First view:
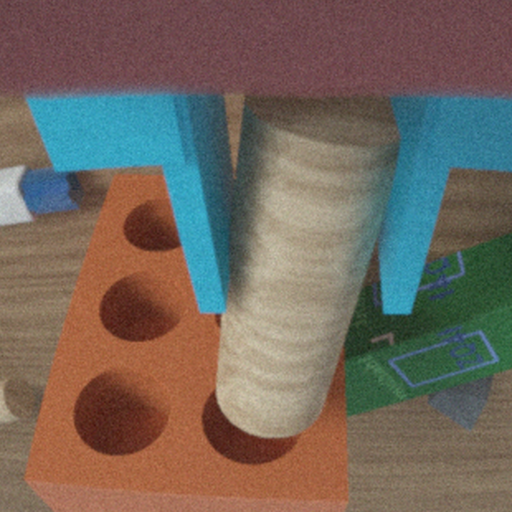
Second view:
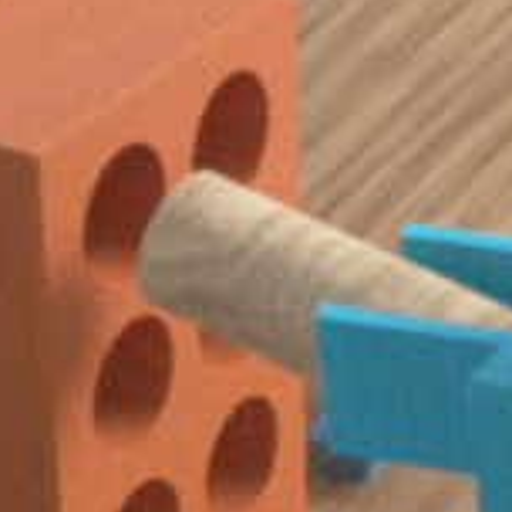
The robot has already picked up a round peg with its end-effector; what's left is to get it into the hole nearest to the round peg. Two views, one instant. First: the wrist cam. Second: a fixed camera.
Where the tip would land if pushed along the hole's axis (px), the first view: (269, 421)
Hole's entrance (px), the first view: (253, 417)
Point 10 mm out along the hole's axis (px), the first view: (252, 392)
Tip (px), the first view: (270, 391)
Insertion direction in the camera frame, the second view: [-0.90, -0.23, 0.38]
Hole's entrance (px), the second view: (125, 214)
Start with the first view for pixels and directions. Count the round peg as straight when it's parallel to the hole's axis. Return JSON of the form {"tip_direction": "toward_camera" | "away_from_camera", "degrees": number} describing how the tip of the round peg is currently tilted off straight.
{"tip_direction": "toward_camera", "degrees": 7}
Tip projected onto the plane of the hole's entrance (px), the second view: (111, 219)
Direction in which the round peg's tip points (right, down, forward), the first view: [-0.17, 0.65, 0.74]
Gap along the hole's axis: 11.8 mm
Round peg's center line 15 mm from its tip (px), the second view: (271, 280)
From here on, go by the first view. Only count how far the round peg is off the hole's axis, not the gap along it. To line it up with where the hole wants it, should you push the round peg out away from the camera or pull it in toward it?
Push out
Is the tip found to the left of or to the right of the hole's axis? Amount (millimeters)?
3.3 mm right
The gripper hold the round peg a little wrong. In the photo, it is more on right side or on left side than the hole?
Right side
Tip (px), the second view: (183, 239)
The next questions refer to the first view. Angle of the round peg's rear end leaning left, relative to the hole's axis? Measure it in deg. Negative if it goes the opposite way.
-5
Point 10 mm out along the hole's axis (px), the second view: (186, 231)
